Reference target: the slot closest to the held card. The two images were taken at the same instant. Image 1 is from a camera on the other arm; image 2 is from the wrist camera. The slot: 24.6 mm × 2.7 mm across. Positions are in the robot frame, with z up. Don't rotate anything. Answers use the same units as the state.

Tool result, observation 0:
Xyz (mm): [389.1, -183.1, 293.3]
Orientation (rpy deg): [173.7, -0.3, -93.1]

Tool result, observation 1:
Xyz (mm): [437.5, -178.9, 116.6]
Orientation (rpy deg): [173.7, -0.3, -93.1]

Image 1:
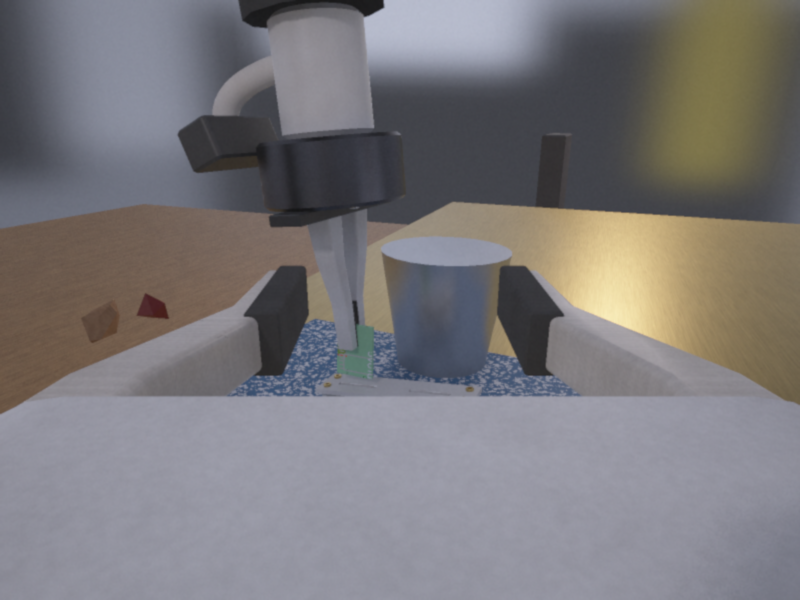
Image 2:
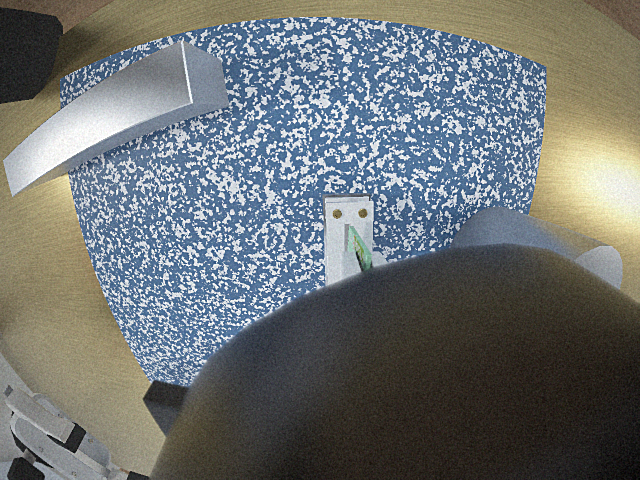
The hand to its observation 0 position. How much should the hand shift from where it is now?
[-48.4, -4.2, 176.7]
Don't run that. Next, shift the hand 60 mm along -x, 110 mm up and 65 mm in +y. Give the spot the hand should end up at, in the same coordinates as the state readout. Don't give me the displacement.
[377.5, -113.9, 226.6]
